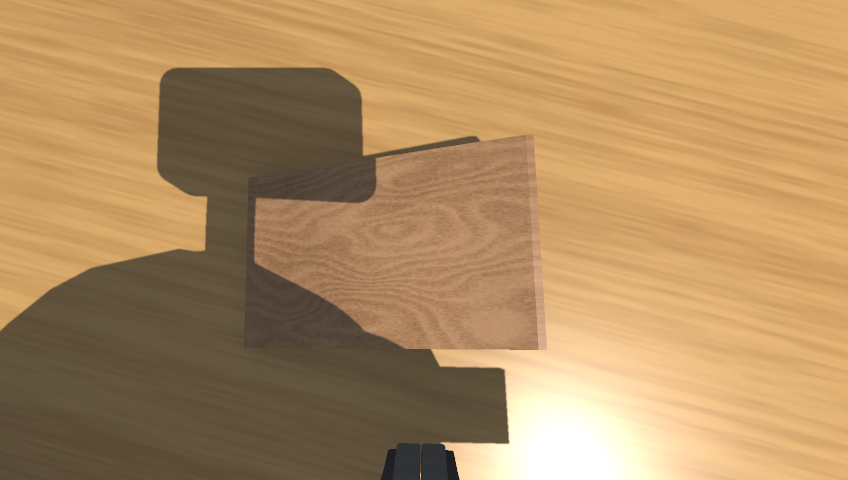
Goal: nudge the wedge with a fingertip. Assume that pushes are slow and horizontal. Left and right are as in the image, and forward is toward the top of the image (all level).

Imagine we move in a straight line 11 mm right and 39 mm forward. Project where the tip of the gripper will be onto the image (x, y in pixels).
[459, 314]

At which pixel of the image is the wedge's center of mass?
[418, 252]

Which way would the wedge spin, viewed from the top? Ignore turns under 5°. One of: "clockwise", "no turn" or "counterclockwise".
counterclockwise
